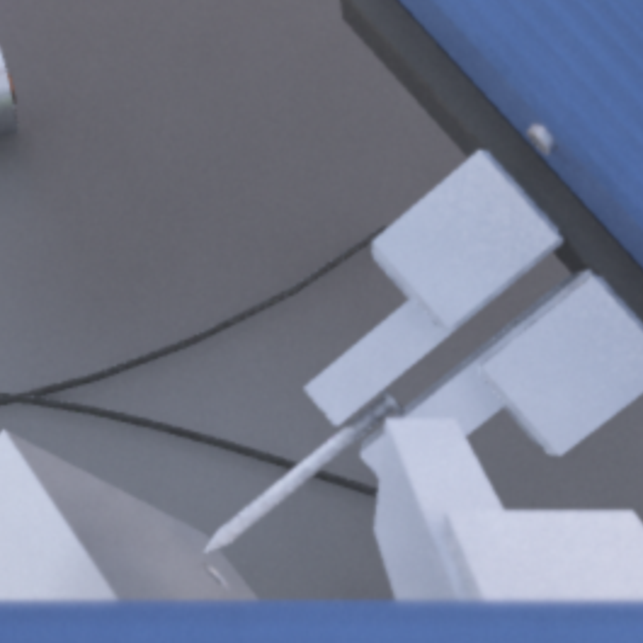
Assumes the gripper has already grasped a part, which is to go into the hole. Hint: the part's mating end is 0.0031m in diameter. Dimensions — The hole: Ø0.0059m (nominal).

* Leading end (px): (203, 552)
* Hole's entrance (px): (216, 576)
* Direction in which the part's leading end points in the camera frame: [-0.74, 0.64, 0.19]
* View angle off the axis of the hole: 78 degrees
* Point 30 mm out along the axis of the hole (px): (329, 460)
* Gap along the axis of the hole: 1.9 mm
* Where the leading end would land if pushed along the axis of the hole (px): (196, 560)
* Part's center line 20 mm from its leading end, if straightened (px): (279, 474)
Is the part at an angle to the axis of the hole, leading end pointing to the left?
Yes
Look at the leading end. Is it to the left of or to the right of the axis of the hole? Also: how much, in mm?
4.7 mm left
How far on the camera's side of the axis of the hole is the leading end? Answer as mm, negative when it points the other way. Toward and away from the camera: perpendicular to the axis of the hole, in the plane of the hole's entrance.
2.2
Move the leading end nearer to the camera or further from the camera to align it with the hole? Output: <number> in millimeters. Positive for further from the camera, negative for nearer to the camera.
2.2
